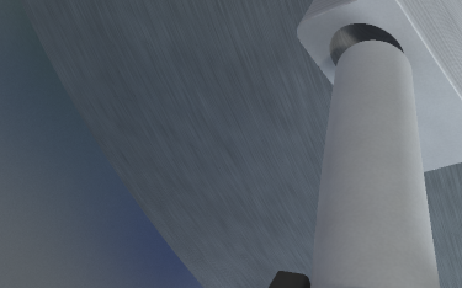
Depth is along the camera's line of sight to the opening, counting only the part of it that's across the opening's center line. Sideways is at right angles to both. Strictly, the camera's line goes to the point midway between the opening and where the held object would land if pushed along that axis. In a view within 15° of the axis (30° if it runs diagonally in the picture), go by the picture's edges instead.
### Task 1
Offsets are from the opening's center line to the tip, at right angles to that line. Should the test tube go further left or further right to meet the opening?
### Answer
left

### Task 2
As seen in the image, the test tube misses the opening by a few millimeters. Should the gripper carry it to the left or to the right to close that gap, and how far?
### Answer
To the left, 5 mm

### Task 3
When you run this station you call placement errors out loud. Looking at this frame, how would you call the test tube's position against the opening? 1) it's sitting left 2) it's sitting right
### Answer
2

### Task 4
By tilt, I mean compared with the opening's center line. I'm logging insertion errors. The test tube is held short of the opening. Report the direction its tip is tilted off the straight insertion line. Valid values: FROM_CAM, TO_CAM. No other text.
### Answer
FROM_CAM

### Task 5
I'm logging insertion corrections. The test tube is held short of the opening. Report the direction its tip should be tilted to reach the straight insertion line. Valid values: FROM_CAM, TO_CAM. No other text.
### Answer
TO_CAM

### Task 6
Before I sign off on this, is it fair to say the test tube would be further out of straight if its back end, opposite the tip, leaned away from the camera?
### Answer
No

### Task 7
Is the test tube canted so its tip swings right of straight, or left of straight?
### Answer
Left

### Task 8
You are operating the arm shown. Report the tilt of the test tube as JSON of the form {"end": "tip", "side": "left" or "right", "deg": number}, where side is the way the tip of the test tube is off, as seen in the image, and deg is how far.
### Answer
{"end": "tip", "side": "left", "deg": 8.2}
